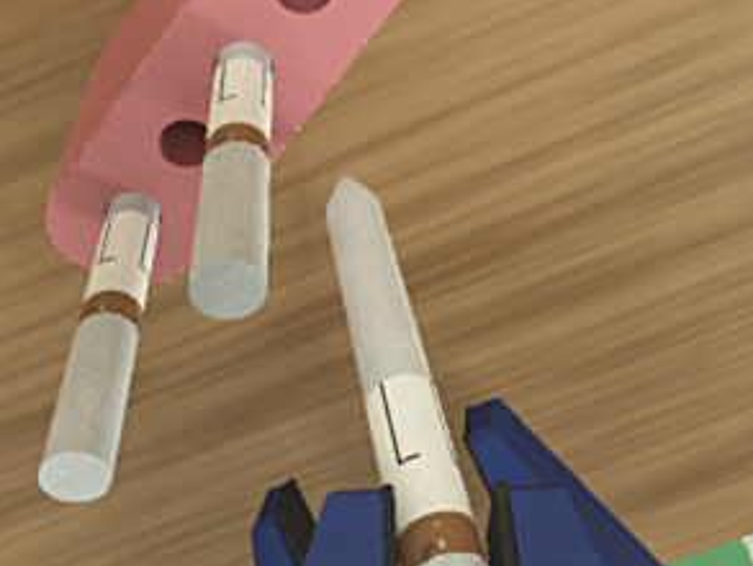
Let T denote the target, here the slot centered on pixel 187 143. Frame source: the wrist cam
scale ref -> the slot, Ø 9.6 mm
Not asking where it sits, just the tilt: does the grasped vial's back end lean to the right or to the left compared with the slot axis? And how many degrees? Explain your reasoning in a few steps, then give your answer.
Tip at [345, 180]
50 mm back along its center line: [410, 435]
If it were straight, that would be at [372, 439]
The difference has a component of 38.1 px to the right
At about 8.31 px/mm, that's 38.1 / 8.31 = 4.6 mm
Its back end leans asin(4.6 / 50) = 5° that way, so its tip points to the left
So: 5° right
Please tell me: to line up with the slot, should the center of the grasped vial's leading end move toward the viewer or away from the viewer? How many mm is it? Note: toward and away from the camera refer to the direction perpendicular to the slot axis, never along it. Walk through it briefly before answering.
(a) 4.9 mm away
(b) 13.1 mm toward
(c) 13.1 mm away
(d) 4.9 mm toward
Tip at [345, 180], slot at [187, 143]
Gap along the axis ≈ 3.4 mm
Pushed straight in, it lands at [343, 168]
Its miss has a component of 24.4 px away from the viewer
Scale that way ≈ 4.93 px/mm
Offset = 24.4 / 4.93 = 4.9 mm
So: d
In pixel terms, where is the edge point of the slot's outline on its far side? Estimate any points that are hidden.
[187, 167]
